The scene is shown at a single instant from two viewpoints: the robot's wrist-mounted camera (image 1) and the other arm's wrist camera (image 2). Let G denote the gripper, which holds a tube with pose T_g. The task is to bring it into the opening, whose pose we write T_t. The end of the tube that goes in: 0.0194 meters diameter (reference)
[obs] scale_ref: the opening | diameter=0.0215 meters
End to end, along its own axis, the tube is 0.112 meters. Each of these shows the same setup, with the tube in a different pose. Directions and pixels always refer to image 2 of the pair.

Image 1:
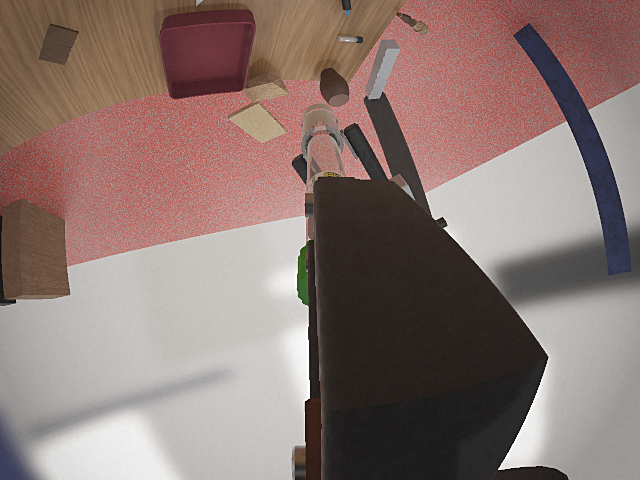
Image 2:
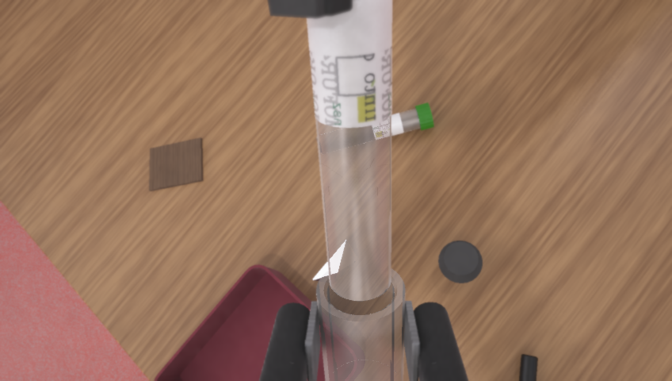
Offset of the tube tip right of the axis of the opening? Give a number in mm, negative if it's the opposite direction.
0.0

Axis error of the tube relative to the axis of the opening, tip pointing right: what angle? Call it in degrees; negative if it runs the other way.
0.0

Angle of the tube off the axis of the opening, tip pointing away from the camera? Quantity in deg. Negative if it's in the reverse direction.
0.0
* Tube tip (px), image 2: [360, 281]
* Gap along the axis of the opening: 2.8 mm

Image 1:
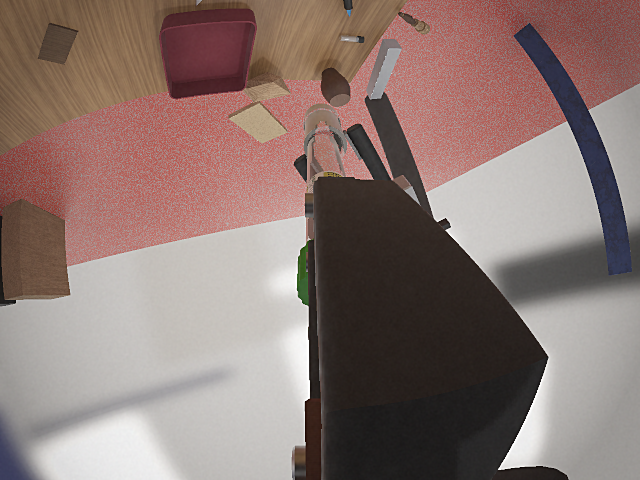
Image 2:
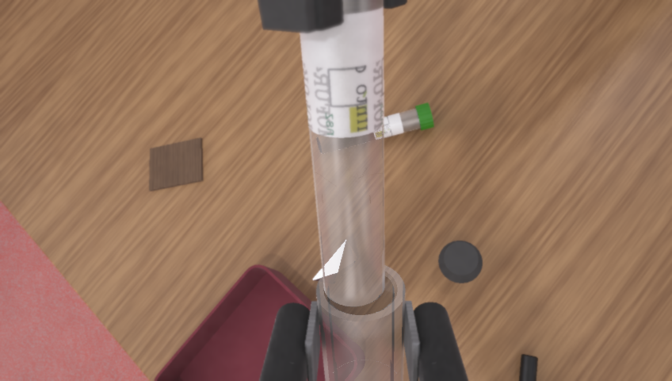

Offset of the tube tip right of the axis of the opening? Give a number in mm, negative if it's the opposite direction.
-1.9

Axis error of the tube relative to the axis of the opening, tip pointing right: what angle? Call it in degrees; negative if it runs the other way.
0.0

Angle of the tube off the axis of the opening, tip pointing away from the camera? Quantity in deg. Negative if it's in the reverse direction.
0.0
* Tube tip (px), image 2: [354, 287]
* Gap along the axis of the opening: 0.1 mm

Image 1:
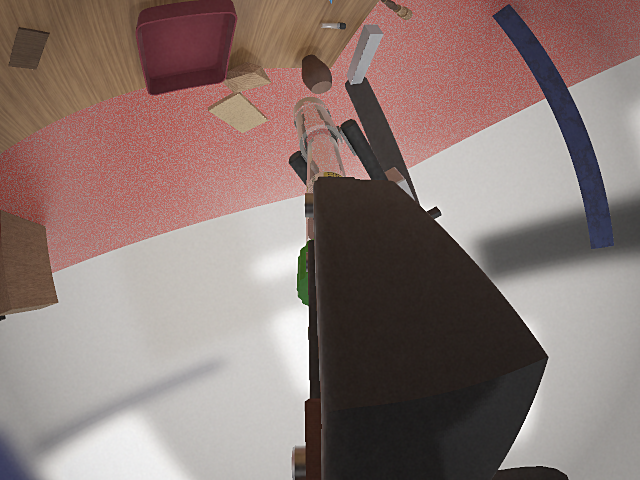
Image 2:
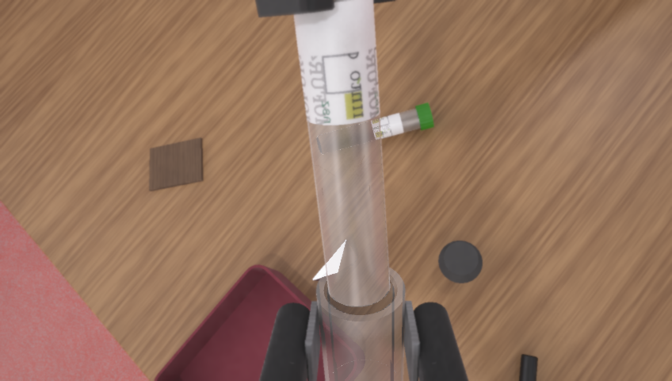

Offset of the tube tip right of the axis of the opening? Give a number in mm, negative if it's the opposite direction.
-0.4

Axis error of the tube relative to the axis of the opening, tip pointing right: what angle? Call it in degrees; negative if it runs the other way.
2.4

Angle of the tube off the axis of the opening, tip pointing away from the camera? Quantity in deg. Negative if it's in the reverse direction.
-6.5
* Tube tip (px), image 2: [359, 289]
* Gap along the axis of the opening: 1.2 mm
